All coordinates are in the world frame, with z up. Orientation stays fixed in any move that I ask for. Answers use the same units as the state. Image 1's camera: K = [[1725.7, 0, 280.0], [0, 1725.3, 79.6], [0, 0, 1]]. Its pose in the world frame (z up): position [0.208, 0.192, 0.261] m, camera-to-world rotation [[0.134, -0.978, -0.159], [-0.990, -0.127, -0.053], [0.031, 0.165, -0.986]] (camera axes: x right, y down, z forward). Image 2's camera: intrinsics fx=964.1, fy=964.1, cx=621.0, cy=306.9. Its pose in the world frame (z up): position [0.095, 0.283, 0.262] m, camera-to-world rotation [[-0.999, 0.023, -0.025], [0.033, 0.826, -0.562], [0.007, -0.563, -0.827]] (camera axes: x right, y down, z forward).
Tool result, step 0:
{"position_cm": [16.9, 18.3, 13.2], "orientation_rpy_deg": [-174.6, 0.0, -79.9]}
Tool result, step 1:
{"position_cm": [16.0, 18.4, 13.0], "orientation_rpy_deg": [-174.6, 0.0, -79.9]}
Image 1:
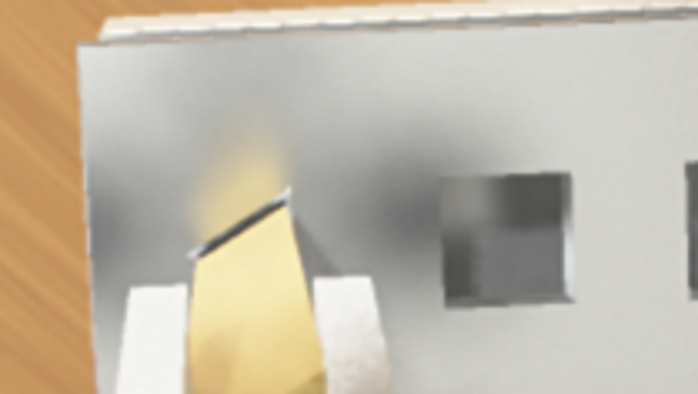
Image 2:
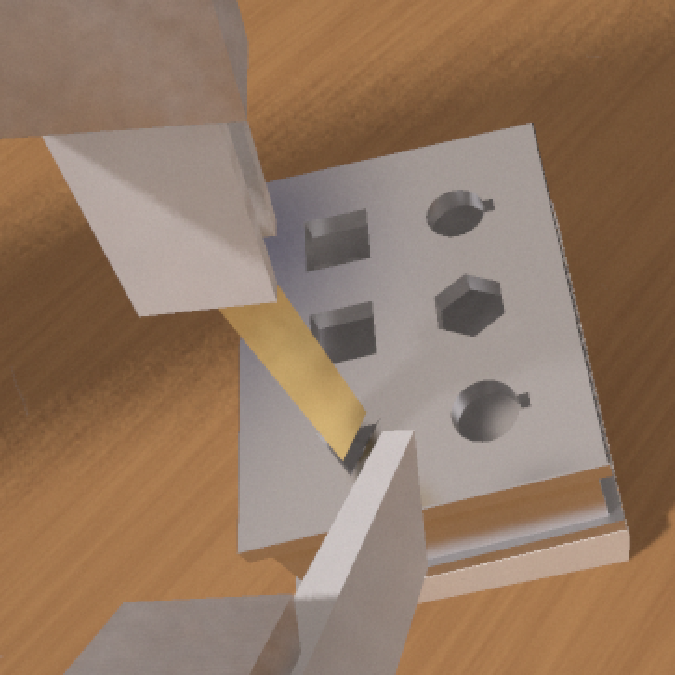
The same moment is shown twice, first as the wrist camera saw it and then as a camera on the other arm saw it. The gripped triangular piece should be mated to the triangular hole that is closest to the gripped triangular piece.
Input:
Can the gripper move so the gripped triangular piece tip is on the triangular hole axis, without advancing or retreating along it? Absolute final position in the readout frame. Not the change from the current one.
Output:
[16.0, 18.4, 13.0]
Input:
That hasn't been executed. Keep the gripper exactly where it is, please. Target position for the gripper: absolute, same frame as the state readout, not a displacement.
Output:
[16.0, 18.4, 13.0]
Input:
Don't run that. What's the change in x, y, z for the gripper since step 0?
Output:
[-0.9, 0.1, -0.2]
